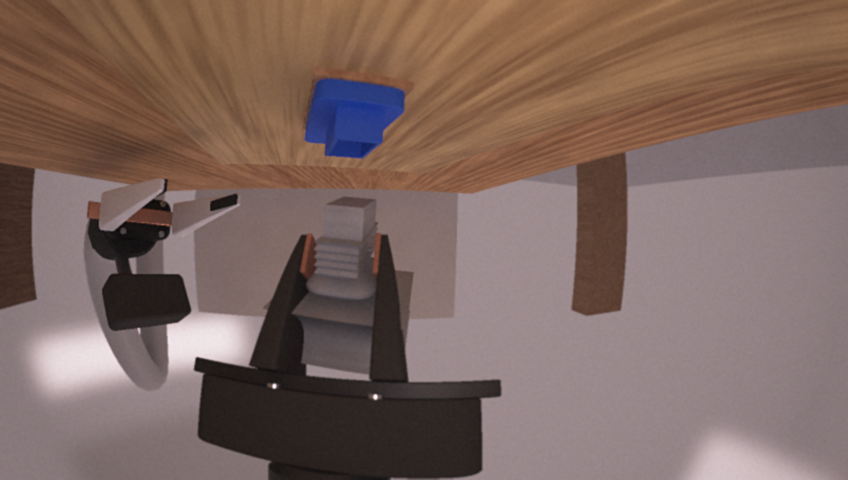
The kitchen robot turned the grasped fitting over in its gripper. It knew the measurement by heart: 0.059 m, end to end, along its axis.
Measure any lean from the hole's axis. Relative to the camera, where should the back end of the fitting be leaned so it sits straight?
Toward the camera
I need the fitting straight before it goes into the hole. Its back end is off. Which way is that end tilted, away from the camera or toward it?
Away from the camera.
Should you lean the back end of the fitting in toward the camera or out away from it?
toward
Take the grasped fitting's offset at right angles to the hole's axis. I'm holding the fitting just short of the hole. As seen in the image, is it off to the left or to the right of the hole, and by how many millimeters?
To the right, 1.8 mm
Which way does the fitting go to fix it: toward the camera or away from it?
Away from the camera, 12.9 mm.
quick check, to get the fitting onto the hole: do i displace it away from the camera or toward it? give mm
away from the camera, 12.9 mm
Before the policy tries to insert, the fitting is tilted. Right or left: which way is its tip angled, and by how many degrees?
Right, 1.7 degrees
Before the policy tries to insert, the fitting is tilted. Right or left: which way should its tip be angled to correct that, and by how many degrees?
Left, 1.7 degrees
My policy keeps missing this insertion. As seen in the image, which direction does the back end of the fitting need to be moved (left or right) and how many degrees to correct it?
Right, 1.7 degrees
